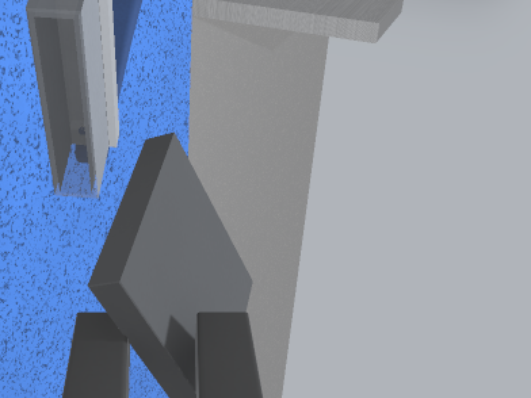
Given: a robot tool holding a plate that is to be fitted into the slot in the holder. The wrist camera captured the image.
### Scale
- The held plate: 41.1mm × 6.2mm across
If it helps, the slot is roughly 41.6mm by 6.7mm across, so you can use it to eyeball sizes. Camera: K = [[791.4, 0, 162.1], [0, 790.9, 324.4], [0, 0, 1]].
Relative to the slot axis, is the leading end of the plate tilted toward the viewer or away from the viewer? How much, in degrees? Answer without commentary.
3° away
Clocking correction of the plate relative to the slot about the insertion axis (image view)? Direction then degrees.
CW 27 deg
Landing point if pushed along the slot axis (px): (204, 200)
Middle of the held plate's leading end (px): (203, 214)
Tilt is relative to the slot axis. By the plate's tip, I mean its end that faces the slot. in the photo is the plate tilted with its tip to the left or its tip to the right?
right
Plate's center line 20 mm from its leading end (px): (181, 286)
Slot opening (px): (66, 116)
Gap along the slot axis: 3.9 mm
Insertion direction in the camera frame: [0.10, -0.82, 0.56]
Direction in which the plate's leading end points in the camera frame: [0.23, -0.76, 0.60]
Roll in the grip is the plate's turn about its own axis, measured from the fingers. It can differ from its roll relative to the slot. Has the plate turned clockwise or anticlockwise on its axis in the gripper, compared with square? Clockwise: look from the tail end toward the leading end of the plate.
Anticlockwise
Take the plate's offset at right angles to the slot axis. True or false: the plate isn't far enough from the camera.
False
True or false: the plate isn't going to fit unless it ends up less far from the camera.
True
